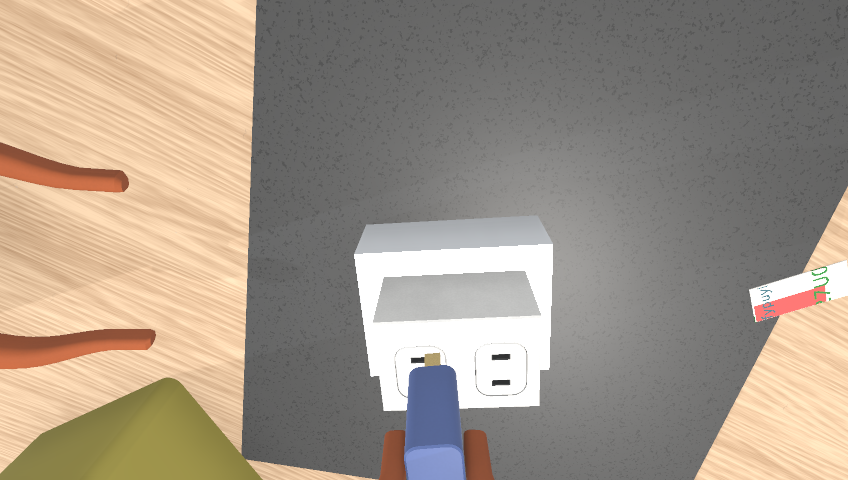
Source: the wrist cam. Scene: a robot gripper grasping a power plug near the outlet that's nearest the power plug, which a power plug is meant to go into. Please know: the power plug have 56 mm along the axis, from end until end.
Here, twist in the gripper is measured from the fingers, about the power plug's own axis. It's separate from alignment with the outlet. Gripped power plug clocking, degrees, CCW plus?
+5°

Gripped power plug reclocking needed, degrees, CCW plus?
-5°

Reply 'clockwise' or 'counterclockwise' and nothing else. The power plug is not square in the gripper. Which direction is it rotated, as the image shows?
counterclockwise

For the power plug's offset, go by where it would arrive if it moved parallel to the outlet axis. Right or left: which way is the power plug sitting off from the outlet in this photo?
right

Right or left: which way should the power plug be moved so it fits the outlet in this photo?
left

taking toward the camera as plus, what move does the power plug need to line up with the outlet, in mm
-3.3 mm

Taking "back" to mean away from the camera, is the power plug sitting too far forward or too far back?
too far forward

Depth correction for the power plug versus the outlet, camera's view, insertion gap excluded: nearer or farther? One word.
farther
